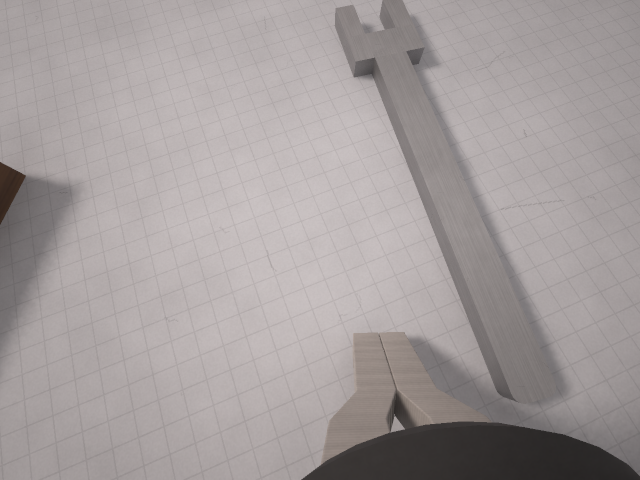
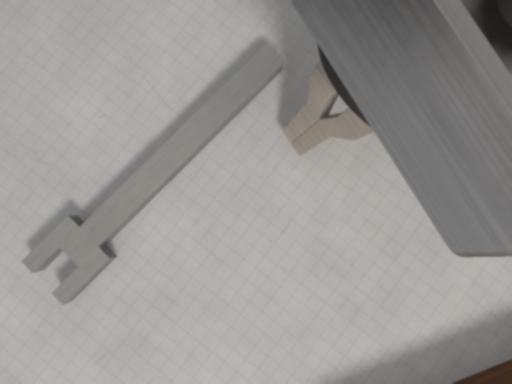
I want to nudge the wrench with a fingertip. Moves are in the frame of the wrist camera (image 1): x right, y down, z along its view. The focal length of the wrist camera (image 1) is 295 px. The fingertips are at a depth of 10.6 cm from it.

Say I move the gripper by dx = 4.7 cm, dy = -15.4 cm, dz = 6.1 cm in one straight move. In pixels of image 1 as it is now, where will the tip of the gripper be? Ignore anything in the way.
(439, 34)

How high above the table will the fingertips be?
-0.9 cm

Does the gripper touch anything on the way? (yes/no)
yes
